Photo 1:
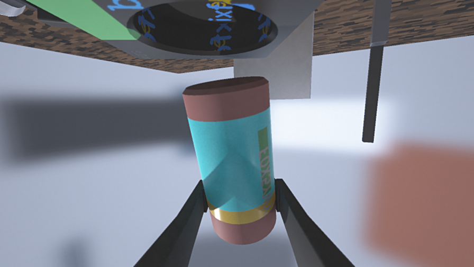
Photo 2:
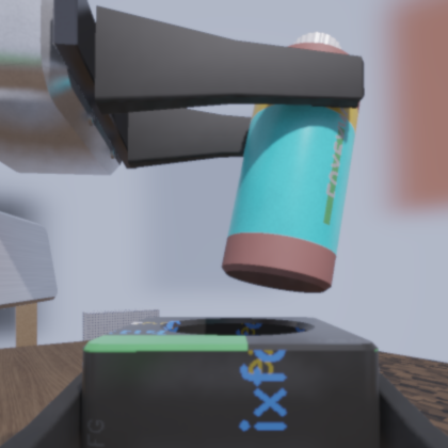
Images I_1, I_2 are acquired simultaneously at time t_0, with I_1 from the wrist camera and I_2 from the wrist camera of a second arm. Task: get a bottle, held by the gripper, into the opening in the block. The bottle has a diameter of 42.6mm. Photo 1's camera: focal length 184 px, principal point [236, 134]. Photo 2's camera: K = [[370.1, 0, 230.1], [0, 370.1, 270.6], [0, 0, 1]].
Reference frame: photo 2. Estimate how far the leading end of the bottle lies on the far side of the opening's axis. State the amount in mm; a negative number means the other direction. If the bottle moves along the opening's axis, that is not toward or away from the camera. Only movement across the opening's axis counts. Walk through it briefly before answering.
Photo 2: leading end at [274, 282], opening at [237, 325]
Photo 1: leading end at [224, 82], opening at [206, 38]
Let g be the gap along the axis, d the offset away from photo 2's camera, and s the offset to the right in photo 2
s ≈ 13.9 mm
In photo 2 it looks 16.2 mm out along the axis: 0.99 g + 0.11 d - 0.01 s = 16.2
In photo 1 it looks 7.9 mm across the axis (right is positive): 1.0 d - 0.01 s = 7.9
Solving: g = 15.6 mm, d = 8.0 mm
Final answer: +8.0

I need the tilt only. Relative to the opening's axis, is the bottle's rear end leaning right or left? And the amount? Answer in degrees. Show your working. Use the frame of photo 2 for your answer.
Leading end at [274, 282]
50 mm back along its center line: [296, 162]
If it were straight, that would be at [273, 154]
The difference has a component of 23.4 px right
At about 2.54 px/mm, that's 23.4 / 2.54 = 9.2 mm
Its rear end leans asin(9.2 / 50) = 11° that way, so its leading end points left
Final answer: 11° right

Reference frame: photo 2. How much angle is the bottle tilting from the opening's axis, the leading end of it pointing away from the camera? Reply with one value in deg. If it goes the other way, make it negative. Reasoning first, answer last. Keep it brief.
If it were straight, the bottle would be seen about 90° from end-on
It's seen about 98° from end-on
Its rear end leans 98 - 90 = 8° away from the camera, so its leading end points towards the camera
Final answer: -8
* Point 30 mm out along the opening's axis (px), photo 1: [210, 114]
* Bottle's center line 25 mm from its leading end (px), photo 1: [231, 129]
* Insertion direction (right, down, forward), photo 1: [-0.02, -0.98, -0.18]
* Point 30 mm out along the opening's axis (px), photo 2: [237, 243]
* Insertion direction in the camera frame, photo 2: [0.00, 1.00, -0.03]
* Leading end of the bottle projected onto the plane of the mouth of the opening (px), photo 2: [274, 323]
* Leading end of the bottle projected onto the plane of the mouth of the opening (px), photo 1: [223, 48]

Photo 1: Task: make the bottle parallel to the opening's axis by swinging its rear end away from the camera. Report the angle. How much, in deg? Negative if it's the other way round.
-11
